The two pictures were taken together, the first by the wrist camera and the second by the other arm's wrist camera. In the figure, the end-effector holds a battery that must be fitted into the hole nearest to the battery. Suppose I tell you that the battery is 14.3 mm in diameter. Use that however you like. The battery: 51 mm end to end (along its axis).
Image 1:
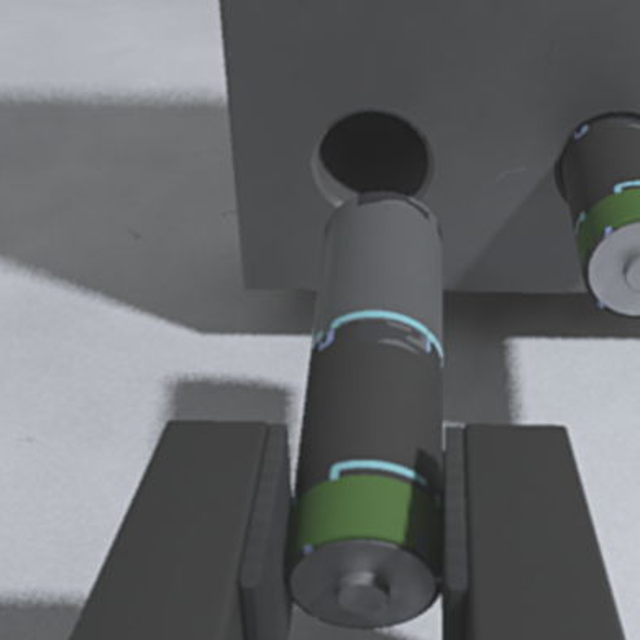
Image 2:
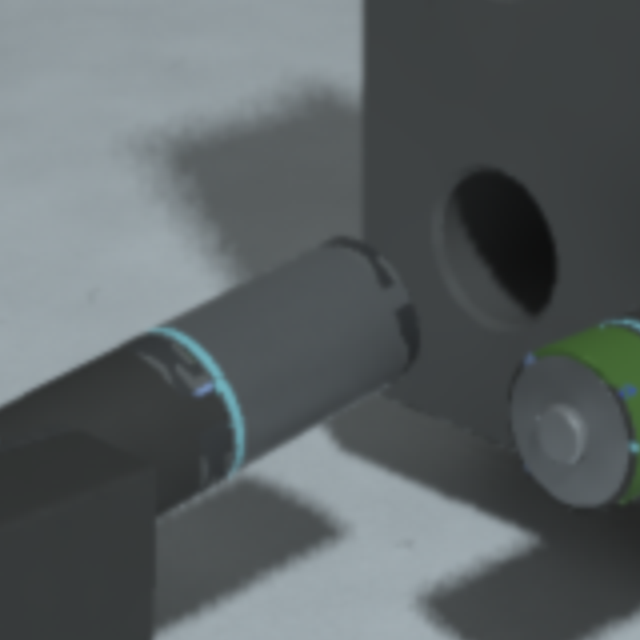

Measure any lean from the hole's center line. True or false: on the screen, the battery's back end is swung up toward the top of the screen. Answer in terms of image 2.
False
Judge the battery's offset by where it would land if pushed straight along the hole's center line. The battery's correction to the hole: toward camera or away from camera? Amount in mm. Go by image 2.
Away from camera, 1.9 mm.
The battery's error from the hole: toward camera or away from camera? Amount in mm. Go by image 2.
Toward camera, 1.9 mm.
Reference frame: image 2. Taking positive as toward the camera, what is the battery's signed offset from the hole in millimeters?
+1.9 mm
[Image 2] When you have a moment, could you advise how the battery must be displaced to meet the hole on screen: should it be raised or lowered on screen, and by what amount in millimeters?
Raised, 1.1 mm
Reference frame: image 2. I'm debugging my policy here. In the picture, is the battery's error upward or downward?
Downward
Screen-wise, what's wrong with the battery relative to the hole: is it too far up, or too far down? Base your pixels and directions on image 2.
It's too far down on the screen.
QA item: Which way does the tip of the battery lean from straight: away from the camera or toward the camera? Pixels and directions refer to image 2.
The tip leans 4° toward the camera.
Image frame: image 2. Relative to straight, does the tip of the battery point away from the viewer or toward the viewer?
toward
